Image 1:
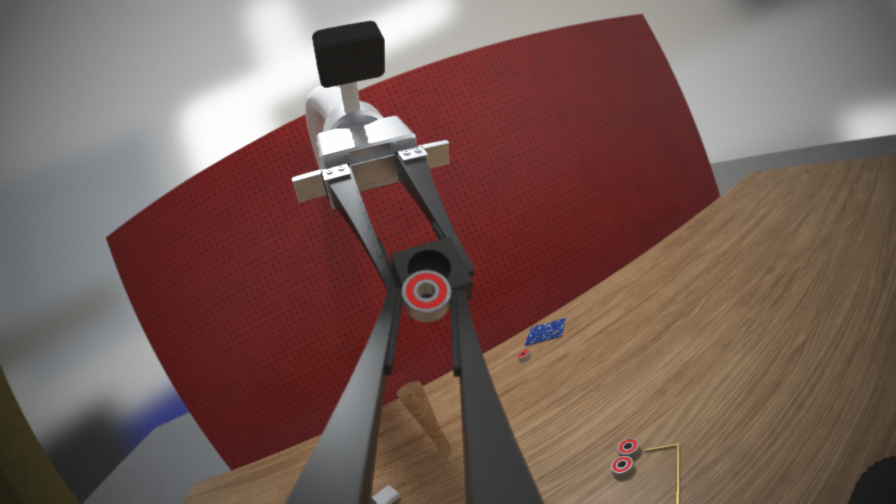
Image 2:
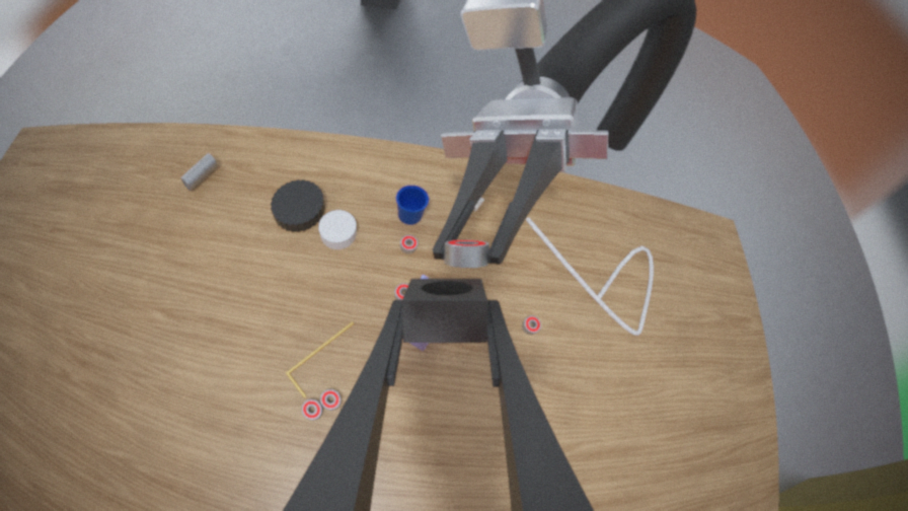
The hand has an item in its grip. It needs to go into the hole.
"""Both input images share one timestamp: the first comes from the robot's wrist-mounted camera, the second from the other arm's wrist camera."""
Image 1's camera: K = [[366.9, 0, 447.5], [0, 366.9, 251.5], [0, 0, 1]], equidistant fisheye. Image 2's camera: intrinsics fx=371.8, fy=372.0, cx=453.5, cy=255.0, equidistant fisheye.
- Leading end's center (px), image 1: (426, 300)
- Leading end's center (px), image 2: (466, 262)
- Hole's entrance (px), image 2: (447, 287)
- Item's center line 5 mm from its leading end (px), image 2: (467, 250)
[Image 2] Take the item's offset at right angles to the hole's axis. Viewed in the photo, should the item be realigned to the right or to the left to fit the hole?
Left
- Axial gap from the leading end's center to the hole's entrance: 0.52 cm
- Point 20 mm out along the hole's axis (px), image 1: (429, 237)
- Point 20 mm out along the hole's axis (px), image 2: (446, 233)
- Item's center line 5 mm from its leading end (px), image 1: (426, 294)
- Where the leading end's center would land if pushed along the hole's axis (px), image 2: (466, 275)
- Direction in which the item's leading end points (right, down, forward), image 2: [-0.01, 0.98, 0.18]
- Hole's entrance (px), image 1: (429, 267)
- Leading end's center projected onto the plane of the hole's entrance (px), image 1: (426, 307)
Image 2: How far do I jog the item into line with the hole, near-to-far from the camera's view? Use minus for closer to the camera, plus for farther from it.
-18.2 mm
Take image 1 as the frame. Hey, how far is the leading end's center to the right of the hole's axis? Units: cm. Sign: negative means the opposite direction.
-0.12
